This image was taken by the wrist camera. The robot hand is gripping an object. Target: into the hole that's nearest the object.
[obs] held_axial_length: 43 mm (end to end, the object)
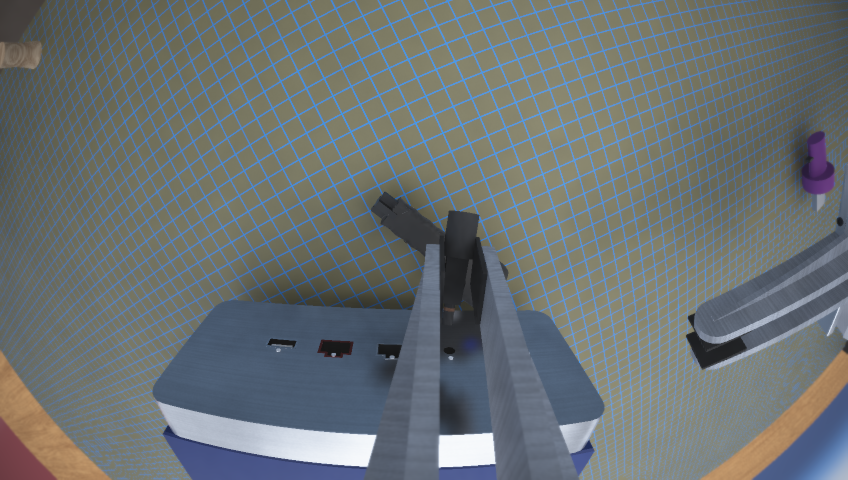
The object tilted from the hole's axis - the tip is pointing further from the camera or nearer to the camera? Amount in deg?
19° nearer
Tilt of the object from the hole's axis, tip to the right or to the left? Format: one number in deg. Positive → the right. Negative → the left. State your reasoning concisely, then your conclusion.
Tip at (446, 324)
30 mm back along its center line: (458, 248)
If it were straight, that would be at (454, 253)
The difference has a component of 4.3 px to the right
At about 2.73 px/mm, that's 4.3 / 2.73 = 1.6 mm
Its back end leans asin(1.6 / 30) = 3° that way, so its tip points to the left
Final answer: -3
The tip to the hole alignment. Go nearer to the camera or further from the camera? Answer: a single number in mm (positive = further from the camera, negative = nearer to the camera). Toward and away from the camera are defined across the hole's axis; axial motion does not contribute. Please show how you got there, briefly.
Tip at (446, 324), hole at (449, 350)
Gap along the axis ≈ 16.4 mm
Pushed straight in, it lands at (443, 356)
Its miss has a component of 6.8 px nearer to the camera
Scale that way ≈ 1.46 px/mm
Offset = 6.8 / 1.46 = 4.7 mm
Final answer: 4.7
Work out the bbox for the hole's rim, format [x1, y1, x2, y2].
[443, 346, 454, 353]
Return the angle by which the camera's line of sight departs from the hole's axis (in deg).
52
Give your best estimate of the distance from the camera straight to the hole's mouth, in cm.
15.2 cm
